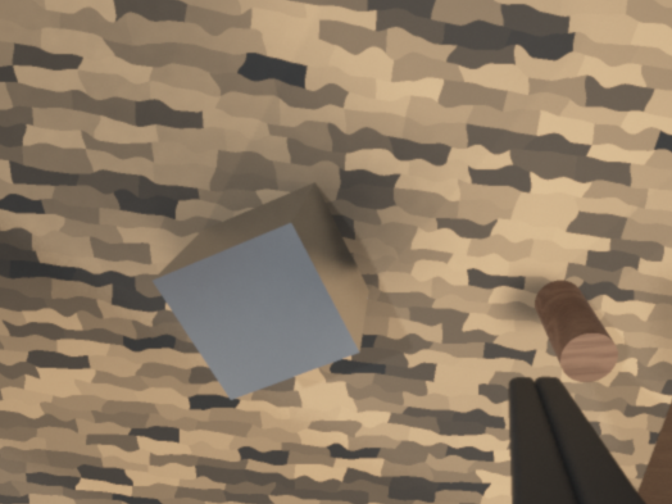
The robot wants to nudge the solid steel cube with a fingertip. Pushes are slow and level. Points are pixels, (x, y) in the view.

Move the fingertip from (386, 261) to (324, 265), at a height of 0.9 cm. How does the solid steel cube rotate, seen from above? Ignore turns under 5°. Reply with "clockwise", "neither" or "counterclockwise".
neither
